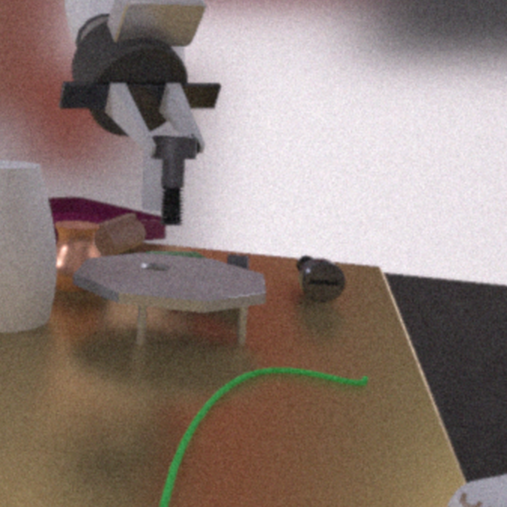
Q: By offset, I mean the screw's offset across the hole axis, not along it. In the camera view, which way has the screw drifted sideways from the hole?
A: To the right

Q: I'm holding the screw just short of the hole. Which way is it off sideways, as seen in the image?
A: Right.

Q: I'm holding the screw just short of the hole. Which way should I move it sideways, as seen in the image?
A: Left.

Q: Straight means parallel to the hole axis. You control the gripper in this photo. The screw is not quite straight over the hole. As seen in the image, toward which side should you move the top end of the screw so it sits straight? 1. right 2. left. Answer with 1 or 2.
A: 1
